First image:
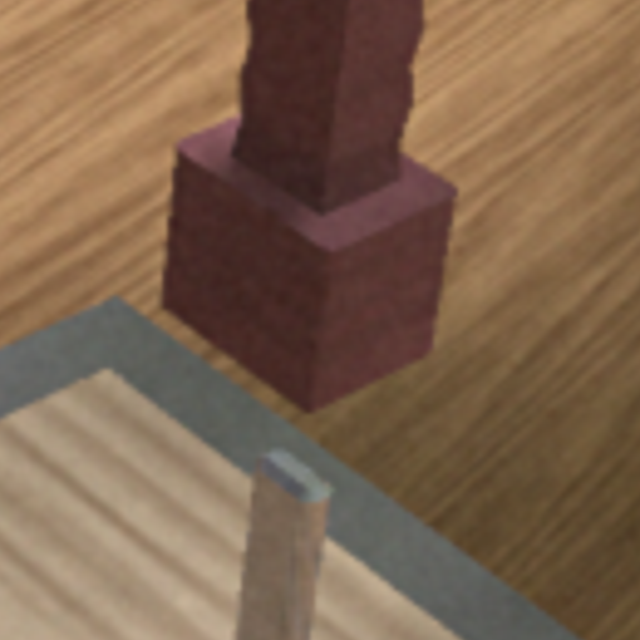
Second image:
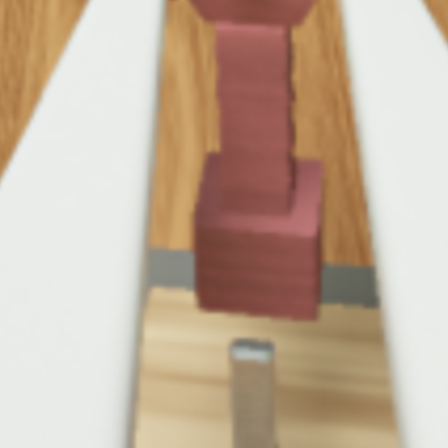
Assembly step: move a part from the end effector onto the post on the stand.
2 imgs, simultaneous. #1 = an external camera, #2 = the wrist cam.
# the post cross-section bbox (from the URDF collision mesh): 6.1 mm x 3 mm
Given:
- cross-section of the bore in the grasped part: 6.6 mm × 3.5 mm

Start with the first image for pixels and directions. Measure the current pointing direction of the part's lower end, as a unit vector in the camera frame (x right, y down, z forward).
[-0.05, 0.83, 0.56]

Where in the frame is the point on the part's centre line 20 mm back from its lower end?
(326, 84)

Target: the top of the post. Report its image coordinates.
(294, 468)

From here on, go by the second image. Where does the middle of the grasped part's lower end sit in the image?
(261, 276)

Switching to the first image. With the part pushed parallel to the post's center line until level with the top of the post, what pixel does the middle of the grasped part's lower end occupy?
(277, 457)

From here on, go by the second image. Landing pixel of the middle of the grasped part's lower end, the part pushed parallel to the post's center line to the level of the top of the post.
(263, 344)

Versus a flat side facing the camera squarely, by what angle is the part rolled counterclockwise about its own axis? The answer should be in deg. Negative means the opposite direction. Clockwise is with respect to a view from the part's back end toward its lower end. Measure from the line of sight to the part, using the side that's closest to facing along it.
-8

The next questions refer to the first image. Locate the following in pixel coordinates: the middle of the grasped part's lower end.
(294, 330)

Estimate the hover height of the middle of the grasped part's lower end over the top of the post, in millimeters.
11 mm

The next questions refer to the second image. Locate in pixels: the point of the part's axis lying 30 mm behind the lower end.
(256, 81)

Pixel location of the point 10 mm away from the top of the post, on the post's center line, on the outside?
(249, 284)

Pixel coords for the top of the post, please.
(251, 344)

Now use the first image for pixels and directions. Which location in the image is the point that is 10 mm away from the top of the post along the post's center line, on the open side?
(309, 355)

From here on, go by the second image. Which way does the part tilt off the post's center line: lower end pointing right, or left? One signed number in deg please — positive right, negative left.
0

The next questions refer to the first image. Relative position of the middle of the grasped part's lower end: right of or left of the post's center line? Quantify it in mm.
Left, 1 mm
